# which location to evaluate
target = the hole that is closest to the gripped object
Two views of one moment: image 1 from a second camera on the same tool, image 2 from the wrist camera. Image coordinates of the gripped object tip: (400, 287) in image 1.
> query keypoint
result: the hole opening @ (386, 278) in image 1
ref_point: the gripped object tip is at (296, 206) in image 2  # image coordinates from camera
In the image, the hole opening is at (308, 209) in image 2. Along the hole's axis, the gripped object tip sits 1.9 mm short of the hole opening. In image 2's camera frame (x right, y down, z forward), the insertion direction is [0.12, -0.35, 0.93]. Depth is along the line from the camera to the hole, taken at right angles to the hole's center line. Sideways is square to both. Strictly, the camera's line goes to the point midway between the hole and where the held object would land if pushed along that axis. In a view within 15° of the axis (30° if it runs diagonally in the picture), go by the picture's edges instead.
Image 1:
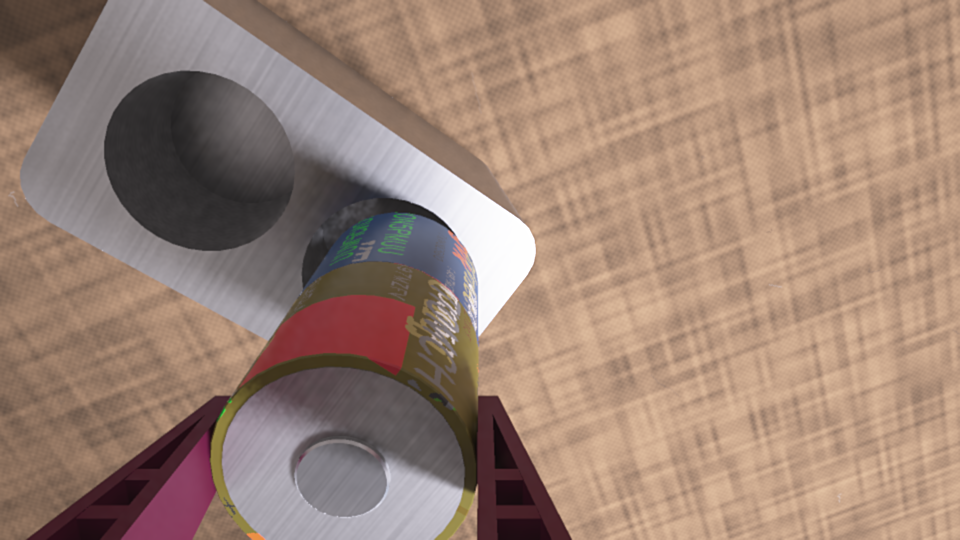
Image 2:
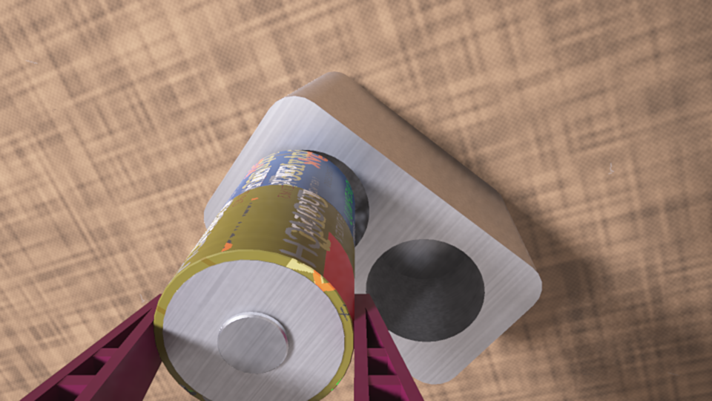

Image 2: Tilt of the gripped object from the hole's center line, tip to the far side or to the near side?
far side
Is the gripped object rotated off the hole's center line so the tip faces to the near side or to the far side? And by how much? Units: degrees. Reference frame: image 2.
far side, 4°
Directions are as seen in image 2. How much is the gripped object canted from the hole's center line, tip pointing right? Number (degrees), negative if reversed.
-6
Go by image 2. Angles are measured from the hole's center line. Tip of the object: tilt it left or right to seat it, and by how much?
Right by 6°
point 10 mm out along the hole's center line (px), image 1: (385, 296)
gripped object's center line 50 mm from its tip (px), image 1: (359, 422)
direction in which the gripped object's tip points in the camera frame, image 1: [0.00, -0.35, 0.94]
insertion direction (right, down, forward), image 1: [-0.12, -0.35, 0.93]
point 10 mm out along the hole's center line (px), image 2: (300, 223)
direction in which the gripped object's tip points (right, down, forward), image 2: [0.00, -0.35, 0.94]
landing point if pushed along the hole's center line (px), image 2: (298, 204)
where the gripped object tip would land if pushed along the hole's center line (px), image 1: (400, 284)
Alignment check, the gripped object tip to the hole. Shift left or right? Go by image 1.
left
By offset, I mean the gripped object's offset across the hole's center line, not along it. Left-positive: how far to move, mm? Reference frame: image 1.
3.0 mm
